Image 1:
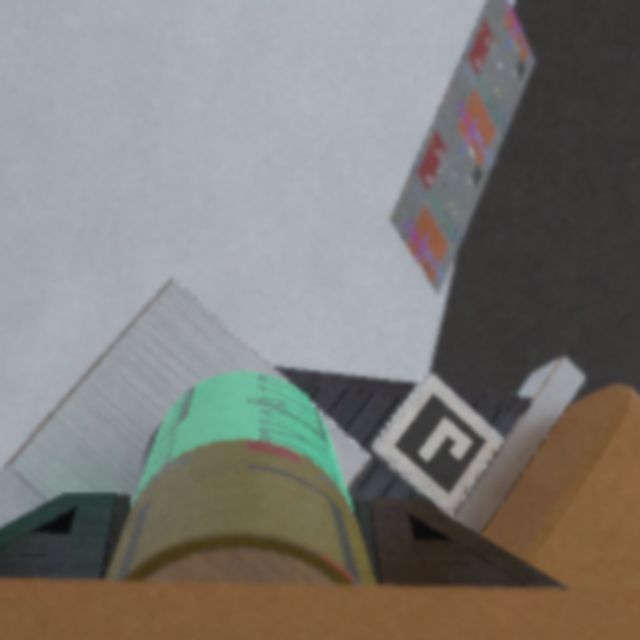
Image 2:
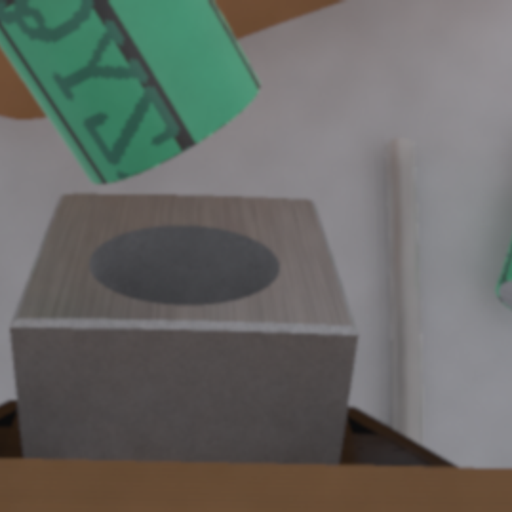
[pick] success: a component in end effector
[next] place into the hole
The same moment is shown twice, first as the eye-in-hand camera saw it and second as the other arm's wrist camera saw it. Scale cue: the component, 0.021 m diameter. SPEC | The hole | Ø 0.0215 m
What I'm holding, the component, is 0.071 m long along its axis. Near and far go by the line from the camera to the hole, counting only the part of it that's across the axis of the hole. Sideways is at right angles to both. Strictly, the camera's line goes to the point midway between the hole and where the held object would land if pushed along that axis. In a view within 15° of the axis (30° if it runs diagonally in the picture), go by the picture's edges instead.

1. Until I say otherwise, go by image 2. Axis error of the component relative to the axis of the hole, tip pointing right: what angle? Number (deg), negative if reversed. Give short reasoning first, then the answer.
Tip at (175, 131)
10 mm back along its center line: (126, 53)
If it were straight, that would be at (177, 40)
The difference has a component of 50.0 px left
At about 9.73 px/mm, that's 50.0 / 9.73 = 5.1 mm
Its back end leans asin(5.1 / 10) = 31° that way, so its tip points right
So: +31
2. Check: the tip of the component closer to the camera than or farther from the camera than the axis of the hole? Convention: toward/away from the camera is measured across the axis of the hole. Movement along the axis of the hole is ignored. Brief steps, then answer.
Image 2: tip at (175, 131), hole at (184, 261)
Image 1: tip at (243, 458), hole at (219, 480)
Let g be the gap along the axis, d the offset away from image 2's camera, and s the offset to the right in image 2
s ≈ -1.4 mm
In image 2 it looks 14.1 mm out along the axis: 0.91 g + 0.42 d = 14.1
In image 1 it looks -1.0 mm across the axis (down is positive): -0.92 d - 0.38 s = -1.0
Solving: g = 14.7 mm, d = 1.7 mm
So: farther
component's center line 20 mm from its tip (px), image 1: (242, 499)
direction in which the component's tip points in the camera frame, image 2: [0.48, 0.69, 0.54]
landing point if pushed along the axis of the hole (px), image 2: (172, 255)
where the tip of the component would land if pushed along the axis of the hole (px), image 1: (204, 480)
